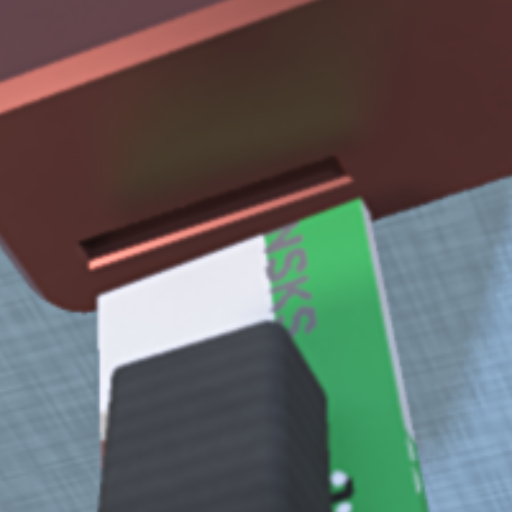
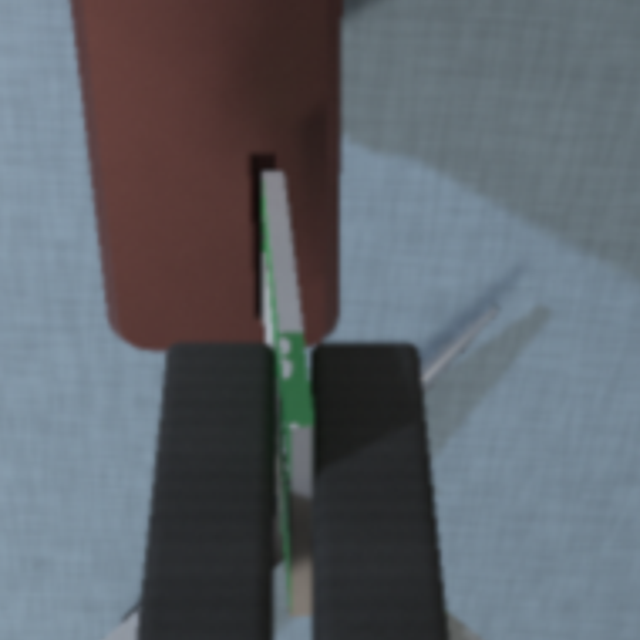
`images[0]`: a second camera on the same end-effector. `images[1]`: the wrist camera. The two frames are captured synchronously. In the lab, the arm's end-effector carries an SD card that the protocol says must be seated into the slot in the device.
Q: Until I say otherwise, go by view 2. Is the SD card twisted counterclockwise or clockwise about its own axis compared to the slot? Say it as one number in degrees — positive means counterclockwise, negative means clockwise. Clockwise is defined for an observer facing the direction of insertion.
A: -0.6
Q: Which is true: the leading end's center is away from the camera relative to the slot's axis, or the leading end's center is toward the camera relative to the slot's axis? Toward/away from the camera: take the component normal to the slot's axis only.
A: Toward
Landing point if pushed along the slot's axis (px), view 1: (233, 214)
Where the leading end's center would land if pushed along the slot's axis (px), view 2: (274, 228)
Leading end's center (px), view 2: (273, 260)
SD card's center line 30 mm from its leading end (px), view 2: (299, 505)
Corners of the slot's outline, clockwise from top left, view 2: (250, 155), (275, 155), (279, 317), (256, 317)
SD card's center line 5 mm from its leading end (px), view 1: (237, 301)
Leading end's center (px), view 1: (232, 254)
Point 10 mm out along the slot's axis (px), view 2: (263, 311)
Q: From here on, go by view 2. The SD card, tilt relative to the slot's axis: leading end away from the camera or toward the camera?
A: Away
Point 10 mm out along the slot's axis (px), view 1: (207, 301)
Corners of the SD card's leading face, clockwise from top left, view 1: (98, 294), (359, 196), (369, 212), (109, 309)
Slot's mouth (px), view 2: (265, 240)
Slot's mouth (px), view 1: (210, 212)
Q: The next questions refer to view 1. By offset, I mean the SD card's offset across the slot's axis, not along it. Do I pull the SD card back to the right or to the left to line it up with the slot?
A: left
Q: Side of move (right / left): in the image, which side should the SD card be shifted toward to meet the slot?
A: Left
